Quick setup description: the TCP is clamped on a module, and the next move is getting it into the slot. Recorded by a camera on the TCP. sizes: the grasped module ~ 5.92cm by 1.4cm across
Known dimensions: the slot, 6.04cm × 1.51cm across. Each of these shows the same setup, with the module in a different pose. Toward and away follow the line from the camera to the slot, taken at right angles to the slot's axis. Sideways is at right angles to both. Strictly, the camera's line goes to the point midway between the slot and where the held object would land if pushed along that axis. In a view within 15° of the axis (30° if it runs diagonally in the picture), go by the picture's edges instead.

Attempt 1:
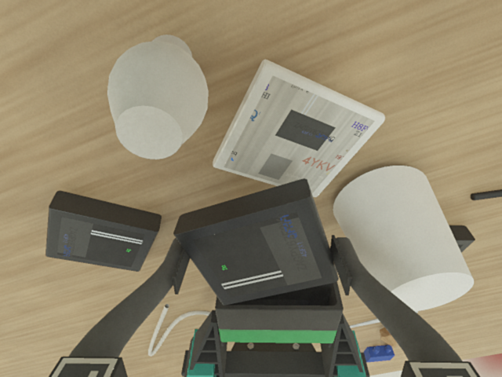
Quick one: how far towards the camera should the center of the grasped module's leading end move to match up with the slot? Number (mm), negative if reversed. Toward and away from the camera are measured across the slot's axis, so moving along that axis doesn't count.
-2.8

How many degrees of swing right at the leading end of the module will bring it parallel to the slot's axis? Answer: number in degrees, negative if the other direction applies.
-20

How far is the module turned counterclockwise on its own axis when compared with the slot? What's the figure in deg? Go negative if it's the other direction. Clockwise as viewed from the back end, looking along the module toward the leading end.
0

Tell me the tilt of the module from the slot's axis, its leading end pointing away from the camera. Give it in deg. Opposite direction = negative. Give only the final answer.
-3
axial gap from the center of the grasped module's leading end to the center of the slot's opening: 12.9 mm

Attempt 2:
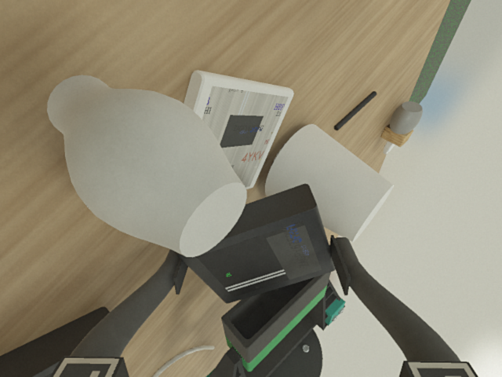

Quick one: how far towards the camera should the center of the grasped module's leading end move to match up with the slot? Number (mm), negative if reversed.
+2.5

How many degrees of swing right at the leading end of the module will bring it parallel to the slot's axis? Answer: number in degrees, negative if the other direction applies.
-18

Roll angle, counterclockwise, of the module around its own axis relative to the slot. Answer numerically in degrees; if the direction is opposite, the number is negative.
-34

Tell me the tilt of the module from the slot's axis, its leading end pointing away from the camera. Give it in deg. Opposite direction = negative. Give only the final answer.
+5
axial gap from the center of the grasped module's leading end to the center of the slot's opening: 9.4 mm

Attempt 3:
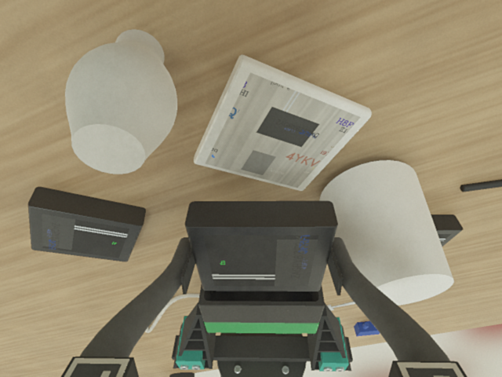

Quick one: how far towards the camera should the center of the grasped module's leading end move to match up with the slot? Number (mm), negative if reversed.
0.0

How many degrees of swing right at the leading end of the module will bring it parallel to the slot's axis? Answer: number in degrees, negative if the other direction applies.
0

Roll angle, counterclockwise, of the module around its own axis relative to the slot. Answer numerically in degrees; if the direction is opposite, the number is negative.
0

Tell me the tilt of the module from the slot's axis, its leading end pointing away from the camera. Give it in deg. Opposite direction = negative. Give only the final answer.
0
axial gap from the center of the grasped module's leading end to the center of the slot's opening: 9.8 mm

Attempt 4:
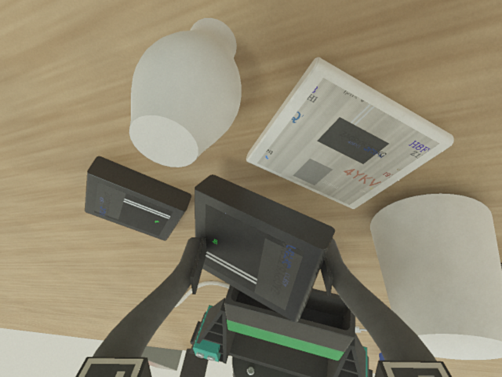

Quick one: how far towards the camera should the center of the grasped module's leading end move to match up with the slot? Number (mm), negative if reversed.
+3.1

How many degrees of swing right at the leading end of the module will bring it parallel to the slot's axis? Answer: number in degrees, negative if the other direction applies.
+5

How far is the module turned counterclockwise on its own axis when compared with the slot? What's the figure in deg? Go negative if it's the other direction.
-15

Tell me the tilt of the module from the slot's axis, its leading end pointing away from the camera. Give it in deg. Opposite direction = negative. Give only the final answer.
-8
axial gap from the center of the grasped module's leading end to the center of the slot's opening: 8.6 mm

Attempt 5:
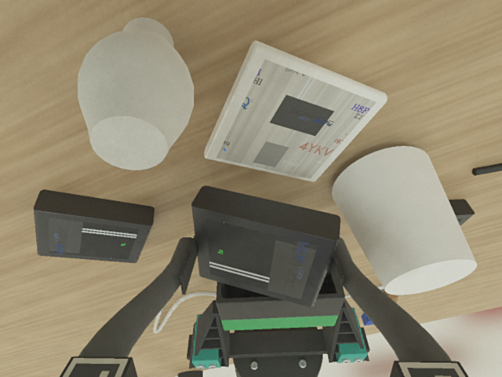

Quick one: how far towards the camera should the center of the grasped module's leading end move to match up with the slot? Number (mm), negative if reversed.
-1.5

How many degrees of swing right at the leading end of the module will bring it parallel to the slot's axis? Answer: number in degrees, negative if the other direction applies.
+6

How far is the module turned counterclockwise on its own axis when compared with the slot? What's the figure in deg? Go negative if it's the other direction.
-17

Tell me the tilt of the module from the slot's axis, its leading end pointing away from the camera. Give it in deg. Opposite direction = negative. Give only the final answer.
-4
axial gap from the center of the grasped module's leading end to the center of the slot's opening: 5.3 mm

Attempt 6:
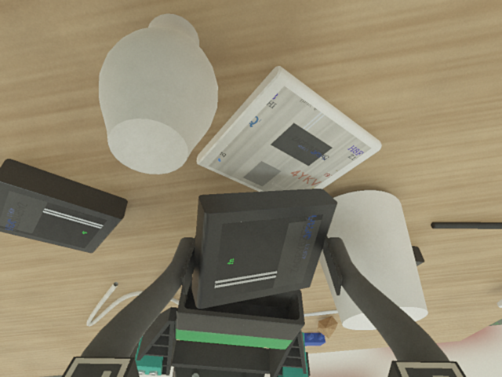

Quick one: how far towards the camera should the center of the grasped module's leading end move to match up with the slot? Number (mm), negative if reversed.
+1.4

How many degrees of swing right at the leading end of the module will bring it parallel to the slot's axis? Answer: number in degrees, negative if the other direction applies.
-8

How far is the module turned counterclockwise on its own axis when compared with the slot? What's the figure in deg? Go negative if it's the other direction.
+19

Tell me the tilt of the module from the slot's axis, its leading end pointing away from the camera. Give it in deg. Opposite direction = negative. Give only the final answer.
-14
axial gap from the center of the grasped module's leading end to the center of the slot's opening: 14.3 mm

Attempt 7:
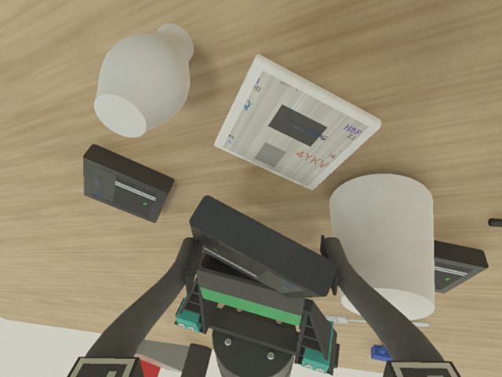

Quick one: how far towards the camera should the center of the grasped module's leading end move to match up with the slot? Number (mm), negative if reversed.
-4.5

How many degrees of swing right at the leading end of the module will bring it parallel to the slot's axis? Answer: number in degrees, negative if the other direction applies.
+7

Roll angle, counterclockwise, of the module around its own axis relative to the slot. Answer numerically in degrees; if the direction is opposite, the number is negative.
-9

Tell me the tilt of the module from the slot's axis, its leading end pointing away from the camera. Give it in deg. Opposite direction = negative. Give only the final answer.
+26
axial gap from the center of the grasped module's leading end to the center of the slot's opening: 15.1 mm

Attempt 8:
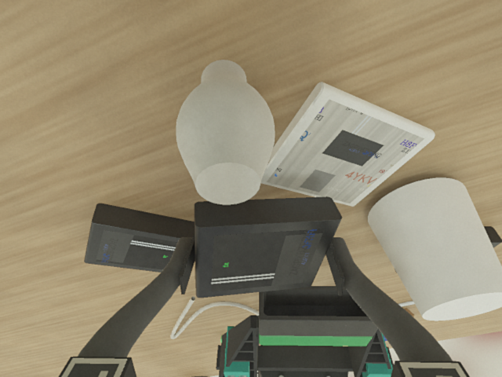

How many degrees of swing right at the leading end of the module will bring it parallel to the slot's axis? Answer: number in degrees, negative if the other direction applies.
+7

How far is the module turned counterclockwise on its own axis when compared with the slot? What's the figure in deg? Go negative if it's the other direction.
+11

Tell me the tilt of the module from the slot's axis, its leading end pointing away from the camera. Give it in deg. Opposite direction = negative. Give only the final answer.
-4
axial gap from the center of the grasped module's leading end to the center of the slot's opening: 20.4 mm
